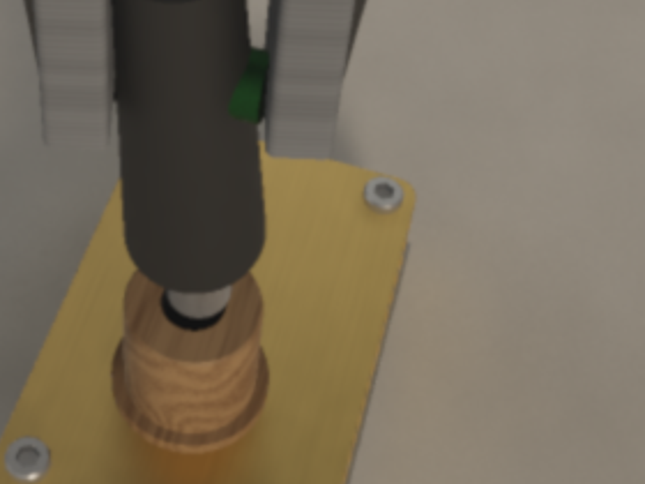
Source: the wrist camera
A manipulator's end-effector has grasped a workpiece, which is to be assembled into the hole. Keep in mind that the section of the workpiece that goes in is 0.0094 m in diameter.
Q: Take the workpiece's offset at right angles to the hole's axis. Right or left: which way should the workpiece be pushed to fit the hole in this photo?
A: It should be pushed to the left.
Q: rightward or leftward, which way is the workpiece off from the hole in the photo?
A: rightward
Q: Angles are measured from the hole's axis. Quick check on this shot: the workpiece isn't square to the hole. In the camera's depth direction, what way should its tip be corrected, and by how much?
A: Toward the camera, 8°
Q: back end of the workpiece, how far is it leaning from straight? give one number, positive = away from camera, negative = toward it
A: -8°
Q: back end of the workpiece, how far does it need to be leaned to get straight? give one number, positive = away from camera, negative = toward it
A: +8°
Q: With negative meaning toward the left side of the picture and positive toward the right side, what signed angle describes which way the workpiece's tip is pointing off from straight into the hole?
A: +3°
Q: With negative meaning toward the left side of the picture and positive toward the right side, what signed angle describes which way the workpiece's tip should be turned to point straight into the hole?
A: -3°
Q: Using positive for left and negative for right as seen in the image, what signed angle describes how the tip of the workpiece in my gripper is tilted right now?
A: -3°
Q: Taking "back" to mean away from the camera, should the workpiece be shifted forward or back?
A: forward
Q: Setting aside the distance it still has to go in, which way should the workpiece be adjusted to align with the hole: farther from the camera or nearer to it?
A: Nearer
